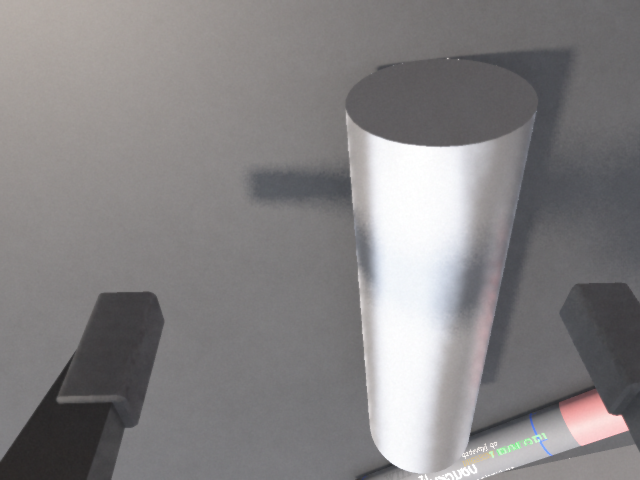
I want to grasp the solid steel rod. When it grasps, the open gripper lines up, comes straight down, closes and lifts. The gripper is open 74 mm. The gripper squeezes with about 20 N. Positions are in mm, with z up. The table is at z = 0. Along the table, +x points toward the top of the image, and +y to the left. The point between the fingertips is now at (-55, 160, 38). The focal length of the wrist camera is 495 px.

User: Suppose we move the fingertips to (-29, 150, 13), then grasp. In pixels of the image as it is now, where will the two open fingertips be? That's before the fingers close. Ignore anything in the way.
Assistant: (217, 109) and (613, 105)

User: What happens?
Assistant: It swings in the fingers, since they grip too far from its center of mass.

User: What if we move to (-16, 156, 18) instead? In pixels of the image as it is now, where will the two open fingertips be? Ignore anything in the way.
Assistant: (158, 53) and (617, 49)

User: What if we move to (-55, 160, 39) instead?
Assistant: (160, 310) and (565, 302)

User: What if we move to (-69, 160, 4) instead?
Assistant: (201, 239) and (493, 234)

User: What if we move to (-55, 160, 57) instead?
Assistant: (135, 401) and (611, 390)
